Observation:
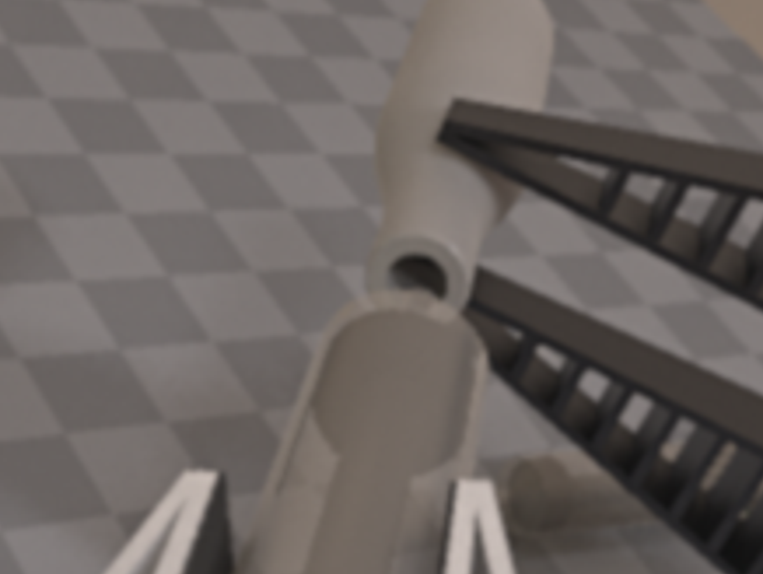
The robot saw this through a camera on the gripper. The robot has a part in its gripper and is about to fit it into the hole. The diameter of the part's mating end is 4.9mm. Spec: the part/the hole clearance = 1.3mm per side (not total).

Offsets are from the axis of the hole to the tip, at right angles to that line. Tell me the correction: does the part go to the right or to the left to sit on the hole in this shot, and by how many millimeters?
To the left, 1.0 millimeters

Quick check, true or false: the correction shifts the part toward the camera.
True

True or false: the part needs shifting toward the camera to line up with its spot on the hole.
True
